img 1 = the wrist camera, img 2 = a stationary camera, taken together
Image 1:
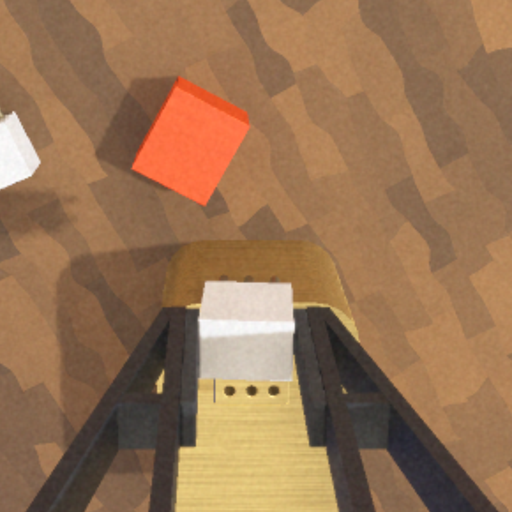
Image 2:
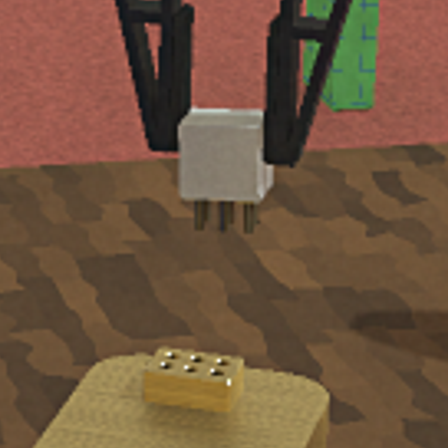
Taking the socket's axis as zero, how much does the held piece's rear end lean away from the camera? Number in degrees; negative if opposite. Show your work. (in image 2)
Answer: If it were straight, the held piece would be seen about 70° from end-on
It's seen about 71° from end-on
Its rear end leans 71 - 70 = 1° farther from the camera, so its leading end points closer to the camera
Answer: 1
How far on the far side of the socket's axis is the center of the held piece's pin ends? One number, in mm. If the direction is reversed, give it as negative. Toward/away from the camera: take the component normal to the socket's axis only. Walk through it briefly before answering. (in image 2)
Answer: Image 2: leading end at [227, 226], socket at [194, 363]
Image 1: leading end at [249, 291], socket at [251, 381]
Let g be the gap along the axis, d the offset away from image 2's camera, and s the offset to the right in image 2
s ≈ 5.3 mm
In image 2 it looks 27.9 mm out along the axis: 0.92 g + 0.39 d = 27.9
In image 1 it looks -16.9 mm out along the axis: 0.53 g - 0.84 d - 0.12 s = -16.9
Solving: g = 17.5 mm, d = 30.4 mm
Answer: 30.4
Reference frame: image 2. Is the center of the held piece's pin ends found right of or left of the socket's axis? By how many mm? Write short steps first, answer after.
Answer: Leading end at [227, 226], socket at [194, 363]
Gap along the axis ≈ 17.4 mm
Pushed straight in, it lands at [223, 306]
Its miss has a component of 26.8 px right
Scale that way ≈ 5.04 px/mm
Offset = 26.8 / 5.04 = 5.3 mm
Answer: 5.3 mm right
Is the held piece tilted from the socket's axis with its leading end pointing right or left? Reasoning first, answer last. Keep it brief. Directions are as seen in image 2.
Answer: Leading end at [227, 226]
20 mm back along its center line: [224, 131]
If it were straight, that would be at [231, 132]
The difference has a component of 6.3 px left
At about 5.01 px/mm, that's 6.3 / 5.01 = 1.3 mm
Its rear end leans asin(1.3 / 20) = 4° that way, so its leading end points right
Answer: Right
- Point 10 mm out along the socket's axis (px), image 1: [253, 407]
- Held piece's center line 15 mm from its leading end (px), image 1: [246, 328]
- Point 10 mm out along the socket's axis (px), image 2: [196, 315]
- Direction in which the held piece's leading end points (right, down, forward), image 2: [0.04, 0.96, 0.28]
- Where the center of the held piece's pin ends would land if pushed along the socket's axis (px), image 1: [245, 256]
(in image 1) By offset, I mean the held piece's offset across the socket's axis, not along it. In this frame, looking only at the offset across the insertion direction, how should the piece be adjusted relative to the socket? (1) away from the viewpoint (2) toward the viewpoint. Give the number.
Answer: 1
